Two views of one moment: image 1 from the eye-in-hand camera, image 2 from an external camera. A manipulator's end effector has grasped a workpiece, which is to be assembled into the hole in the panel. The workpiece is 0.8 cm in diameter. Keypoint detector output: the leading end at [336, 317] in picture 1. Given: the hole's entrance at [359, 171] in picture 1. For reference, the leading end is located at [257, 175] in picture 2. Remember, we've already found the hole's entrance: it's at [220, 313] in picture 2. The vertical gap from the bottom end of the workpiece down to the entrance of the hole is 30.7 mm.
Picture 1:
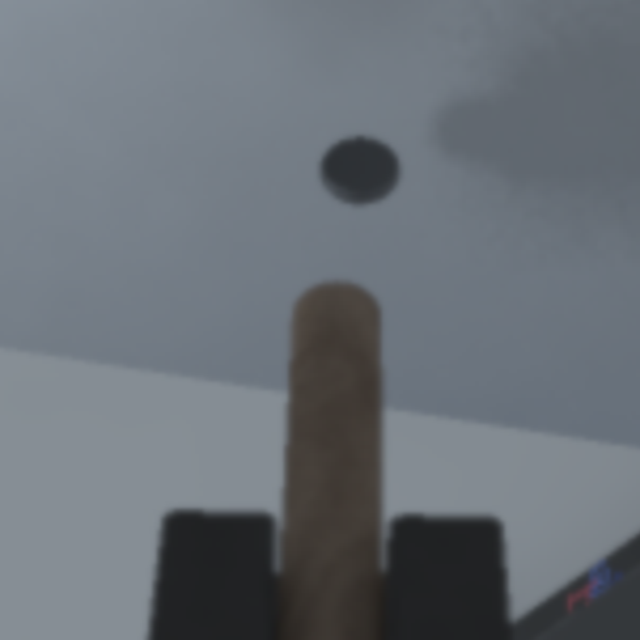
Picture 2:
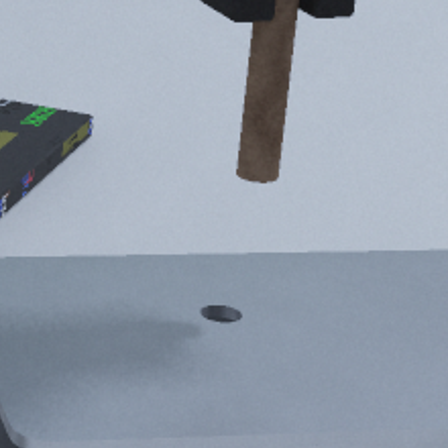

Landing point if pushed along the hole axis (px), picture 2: [240, 321]
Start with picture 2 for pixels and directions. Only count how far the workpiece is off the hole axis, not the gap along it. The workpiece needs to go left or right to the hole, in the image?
Left
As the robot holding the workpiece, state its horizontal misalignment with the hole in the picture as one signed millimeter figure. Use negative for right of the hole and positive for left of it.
-4 mm
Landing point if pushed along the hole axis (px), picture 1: [340, 133]
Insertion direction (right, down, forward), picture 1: [0.00, -0.59, 0.81]
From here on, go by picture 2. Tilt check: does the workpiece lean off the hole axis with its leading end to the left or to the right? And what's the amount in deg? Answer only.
0°
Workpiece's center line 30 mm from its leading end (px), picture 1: [332, 554]
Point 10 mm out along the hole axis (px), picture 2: [226, 267]
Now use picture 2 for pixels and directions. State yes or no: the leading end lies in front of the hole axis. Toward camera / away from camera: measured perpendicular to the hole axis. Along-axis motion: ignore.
Yes
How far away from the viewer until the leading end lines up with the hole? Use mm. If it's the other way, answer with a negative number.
3
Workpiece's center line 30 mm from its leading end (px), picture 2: [274, 24]
